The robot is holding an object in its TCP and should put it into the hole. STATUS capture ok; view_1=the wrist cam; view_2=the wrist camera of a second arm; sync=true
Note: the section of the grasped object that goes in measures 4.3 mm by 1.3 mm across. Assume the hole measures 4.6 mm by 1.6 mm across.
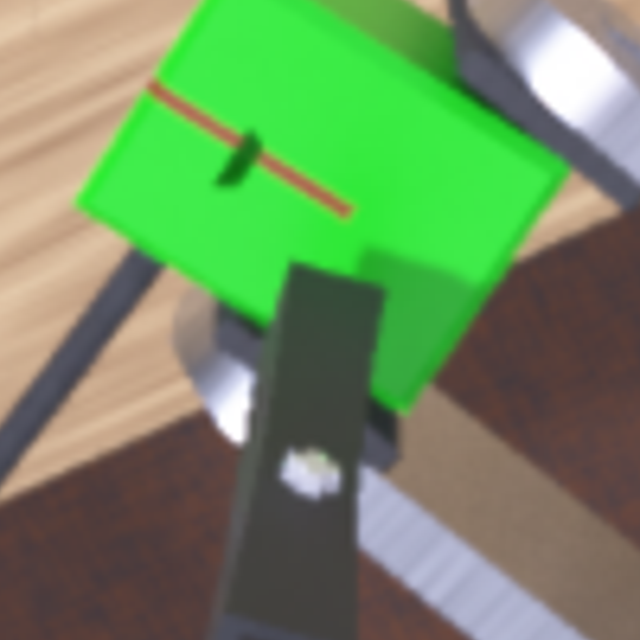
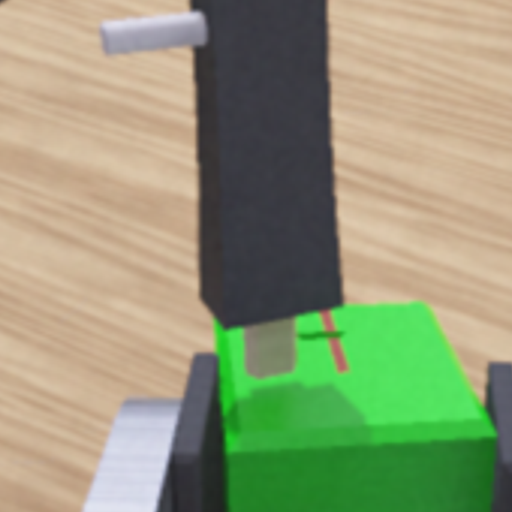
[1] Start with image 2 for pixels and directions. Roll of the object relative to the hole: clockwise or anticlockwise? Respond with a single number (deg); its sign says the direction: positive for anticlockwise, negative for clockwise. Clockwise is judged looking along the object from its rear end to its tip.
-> 15

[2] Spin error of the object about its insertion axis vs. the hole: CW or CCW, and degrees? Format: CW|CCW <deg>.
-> CCW 15
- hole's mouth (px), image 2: (320, 335)
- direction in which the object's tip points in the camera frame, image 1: [0.04, -0.24, 0.97]
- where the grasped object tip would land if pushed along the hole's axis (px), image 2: (274, 384)
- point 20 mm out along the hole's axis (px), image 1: (193, 265)
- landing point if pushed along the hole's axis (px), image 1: (323, 298)
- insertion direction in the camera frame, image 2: [-0.01, 0.92, 0.39]
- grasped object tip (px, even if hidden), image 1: (322, 303)

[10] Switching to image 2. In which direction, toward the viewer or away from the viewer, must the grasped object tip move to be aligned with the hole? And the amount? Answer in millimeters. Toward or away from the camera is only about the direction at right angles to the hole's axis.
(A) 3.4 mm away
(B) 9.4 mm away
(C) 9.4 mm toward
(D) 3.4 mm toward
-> B

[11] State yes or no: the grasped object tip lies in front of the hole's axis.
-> yes

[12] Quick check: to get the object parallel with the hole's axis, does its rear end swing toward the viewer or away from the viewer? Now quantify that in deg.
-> away, 4 degrees

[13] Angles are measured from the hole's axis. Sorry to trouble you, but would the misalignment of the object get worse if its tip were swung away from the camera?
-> Yes
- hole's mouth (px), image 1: (240, 162)
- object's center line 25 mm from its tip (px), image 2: (260, 50)
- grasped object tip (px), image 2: (274, 372)

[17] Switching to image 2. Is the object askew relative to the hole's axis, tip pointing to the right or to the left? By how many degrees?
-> right, 1 degree

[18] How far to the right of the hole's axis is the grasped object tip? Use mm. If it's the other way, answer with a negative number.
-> -3.7

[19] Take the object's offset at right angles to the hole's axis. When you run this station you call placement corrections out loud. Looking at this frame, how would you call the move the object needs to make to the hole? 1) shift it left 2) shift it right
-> 2
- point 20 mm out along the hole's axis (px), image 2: (319, 99)
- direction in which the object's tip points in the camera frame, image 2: [0.01, 0.89, 0.46]

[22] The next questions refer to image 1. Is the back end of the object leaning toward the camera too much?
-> No

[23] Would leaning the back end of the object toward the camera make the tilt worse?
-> No

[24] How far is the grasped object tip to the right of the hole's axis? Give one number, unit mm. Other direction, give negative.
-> 7.8
